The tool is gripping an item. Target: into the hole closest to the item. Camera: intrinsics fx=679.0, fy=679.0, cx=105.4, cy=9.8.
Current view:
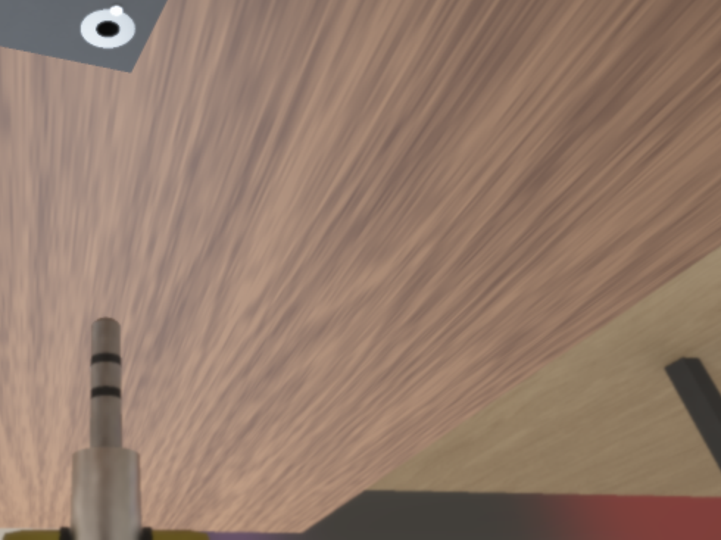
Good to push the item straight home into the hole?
Yes. It's lined up and straight, so guide it straight in.
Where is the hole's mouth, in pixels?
(107, 29)
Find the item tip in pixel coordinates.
(105, 321)
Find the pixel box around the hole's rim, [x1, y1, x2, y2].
[95, 20, 120, 37]
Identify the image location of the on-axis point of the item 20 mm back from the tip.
(105, 525)
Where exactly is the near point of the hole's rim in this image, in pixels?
(107, 20)
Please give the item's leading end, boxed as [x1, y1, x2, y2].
[95, 317, 115, 325]
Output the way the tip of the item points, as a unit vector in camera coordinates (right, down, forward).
[0.00, -0.69, 0.72]
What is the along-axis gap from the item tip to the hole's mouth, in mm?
50 mm
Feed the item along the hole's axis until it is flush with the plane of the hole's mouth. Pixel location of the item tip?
(105, 28)
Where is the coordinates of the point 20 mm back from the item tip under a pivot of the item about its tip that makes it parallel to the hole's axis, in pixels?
(105, 525)
